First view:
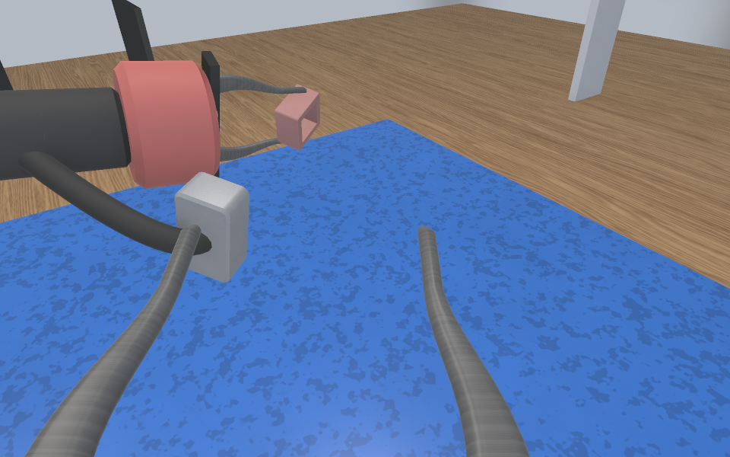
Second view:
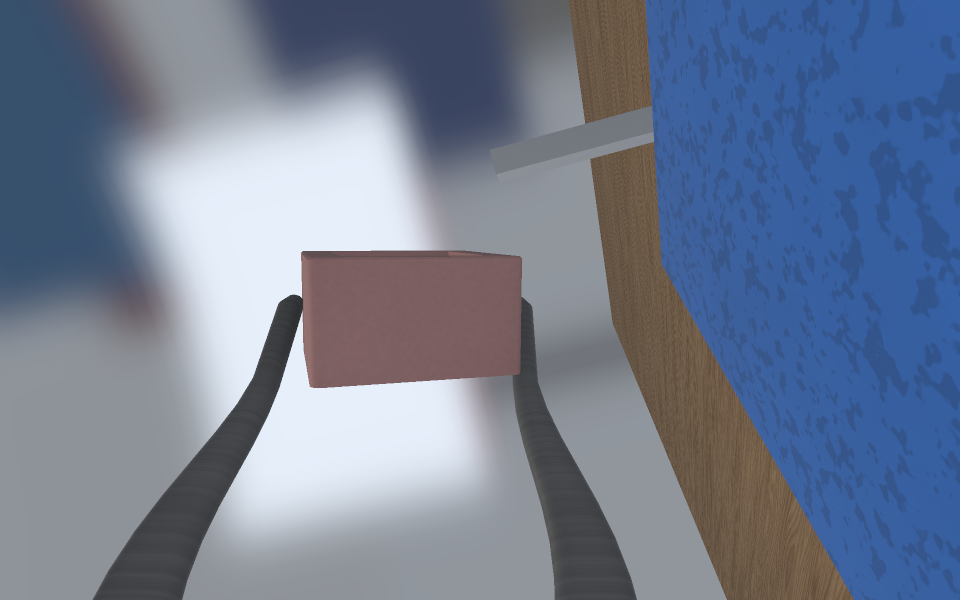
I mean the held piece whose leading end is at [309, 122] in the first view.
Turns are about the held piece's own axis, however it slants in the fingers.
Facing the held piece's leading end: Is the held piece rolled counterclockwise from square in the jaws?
Yes
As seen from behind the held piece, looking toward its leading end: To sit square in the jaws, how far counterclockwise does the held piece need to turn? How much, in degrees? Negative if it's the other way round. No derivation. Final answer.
+18
